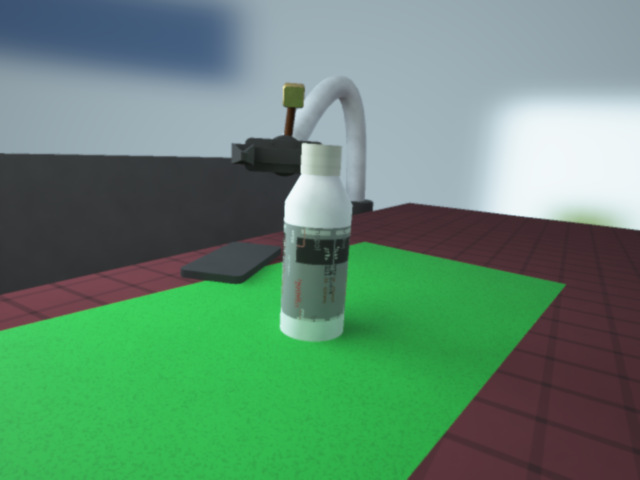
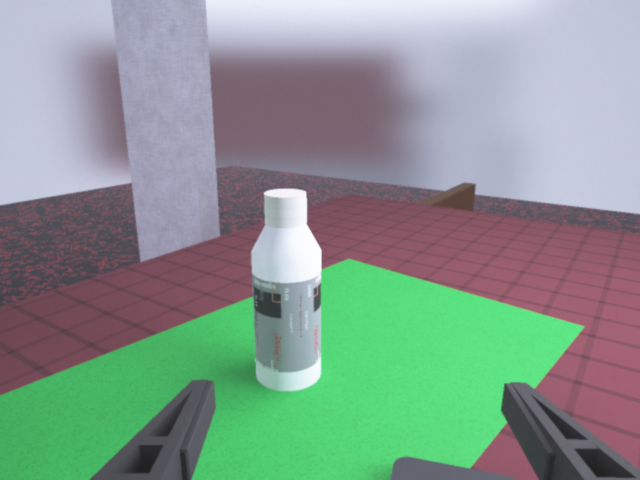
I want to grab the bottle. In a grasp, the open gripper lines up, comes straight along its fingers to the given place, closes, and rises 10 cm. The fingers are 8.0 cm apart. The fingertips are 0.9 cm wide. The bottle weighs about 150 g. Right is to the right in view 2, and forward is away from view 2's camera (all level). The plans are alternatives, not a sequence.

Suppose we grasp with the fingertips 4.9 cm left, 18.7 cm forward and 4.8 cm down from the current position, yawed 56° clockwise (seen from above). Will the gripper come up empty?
Yes

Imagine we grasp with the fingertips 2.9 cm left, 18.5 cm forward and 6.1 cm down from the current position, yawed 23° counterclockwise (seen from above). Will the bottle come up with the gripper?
No.

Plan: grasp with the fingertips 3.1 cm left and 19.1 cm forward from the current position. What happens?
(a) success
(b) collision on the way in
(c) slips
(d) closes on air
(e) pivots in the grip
c

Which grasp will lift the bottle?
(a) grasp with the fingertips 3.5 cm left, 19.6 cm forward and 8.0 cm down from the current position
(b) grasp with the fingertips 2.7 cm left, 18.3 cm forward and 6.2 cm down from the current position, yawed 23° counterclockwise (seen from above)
(a)

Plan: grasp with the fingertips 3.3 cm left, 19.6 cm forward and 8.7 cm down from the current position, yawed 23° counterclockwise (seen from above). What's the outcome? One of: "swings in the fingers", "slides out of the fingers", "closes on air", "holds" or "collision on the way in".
collision on the way in
